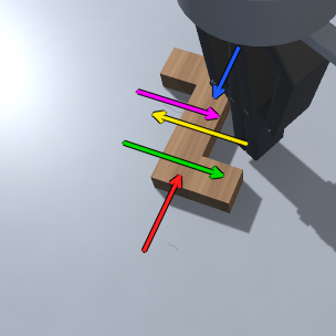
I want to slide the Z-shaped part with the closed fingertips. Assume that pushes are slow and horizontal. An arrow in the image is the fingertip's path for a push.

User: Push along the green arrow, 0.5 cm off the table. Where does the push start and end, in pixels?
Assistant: From [124, 143] to [221, 175]

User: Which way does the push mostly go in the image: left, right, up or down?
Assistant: right

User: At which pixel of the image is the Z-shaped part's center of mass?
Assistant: [200, 125]

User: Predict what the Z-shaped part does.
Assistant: It slides, and turns counterclockwise by about 45° (seen from above).
